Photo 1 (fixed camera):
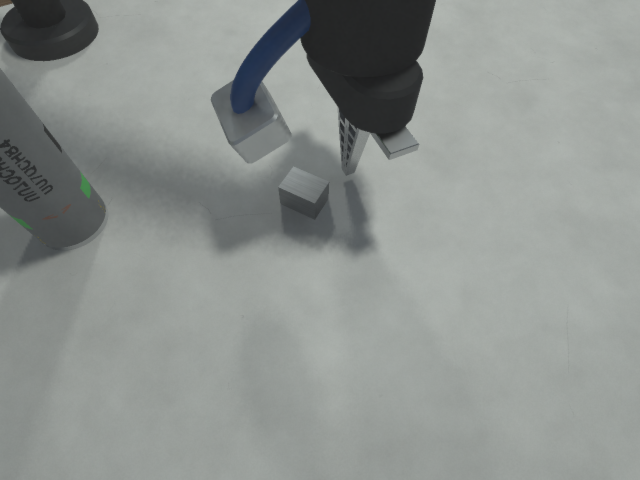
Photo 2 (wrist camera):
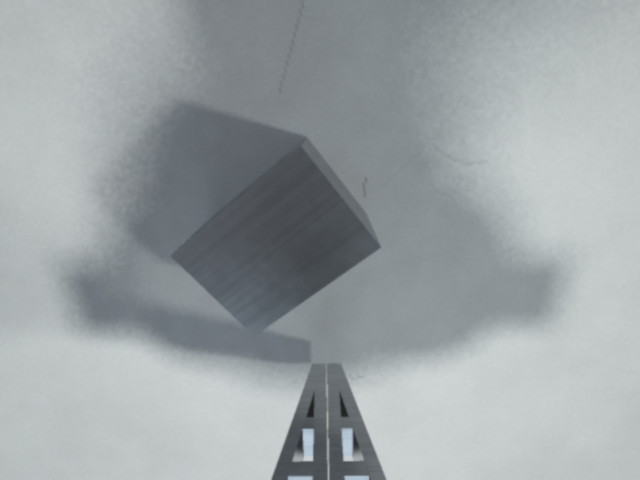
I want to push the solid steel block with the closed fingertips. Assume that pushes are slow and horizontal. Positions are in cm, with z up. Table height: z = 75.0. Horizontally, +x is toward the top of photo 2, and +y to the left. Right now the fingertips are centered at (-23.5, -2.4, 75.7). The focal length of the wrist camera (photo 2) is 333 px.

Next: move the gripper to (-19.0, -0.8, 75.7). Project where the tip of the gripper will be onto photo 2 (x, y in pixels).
(255, 218)

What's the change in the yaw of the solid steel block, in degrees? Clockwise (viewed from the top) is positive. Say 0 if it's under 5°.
44
